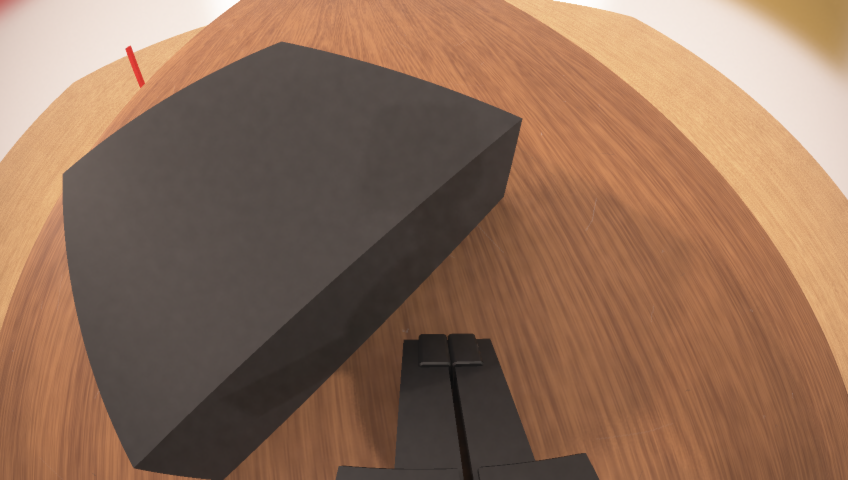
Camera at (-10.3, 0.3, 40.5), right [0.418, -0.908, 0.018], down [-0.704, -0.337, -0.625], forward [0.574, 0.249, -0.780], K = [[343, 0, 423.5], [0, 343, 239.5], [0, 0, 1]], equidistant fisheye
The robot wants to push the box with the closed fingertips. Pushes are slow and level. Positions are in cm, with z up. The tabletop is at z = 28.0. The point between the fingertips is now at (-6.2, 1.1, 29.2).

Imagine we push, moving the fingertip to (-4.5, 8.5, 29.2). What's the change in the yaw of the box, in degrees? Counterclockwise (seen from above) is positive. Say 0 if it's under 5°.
0
